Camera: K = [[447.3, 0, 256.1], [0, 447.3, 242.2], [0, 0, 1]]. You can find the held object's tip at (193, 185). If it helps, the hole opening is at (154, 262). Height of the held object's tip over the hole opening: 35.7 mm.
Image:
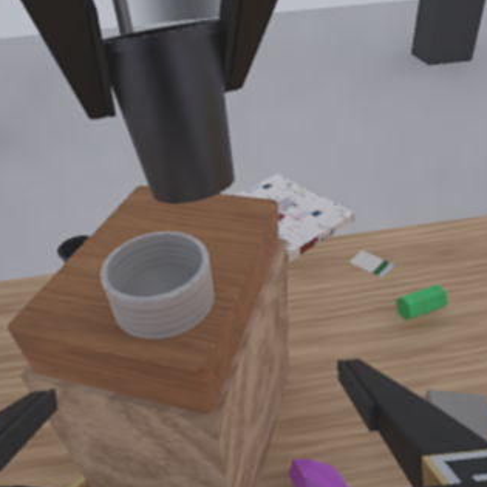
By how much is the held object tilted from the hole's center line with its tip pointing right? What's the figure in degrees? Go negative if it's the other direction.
+3
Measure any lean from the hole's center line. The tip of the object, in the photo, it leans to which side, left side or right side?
right
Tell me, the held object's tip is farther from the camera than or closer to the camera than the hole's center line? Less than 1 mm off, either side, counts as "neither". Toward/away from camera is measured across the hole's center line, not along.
closer
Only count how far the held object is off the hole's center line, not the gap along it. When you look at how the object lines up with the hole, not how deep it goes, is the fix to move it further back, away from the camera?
Yes
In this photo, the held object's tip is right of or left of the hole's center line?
right
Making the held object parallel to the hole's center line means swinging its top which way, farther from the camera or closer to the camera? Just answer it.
closer
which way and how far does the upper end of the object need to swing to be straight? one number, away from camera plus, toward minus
-9°
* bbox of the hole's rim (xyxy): [106, 233, 202, 296]
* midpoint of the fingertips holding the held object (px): (166, 97)
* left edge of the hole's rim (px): (105, 273)
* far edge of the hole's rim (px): (150, 235)
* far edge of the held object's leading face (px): (188, 171)
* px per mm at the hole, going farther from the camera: 1.8
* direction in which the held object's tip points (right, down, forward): [0.15, 0.86, 0.49]
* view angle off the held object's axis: 69°
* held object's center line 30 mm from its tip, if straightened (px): (174, 72)
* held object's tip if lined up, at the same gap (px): (130, 169)
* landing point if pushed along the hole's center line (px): (209, 281)
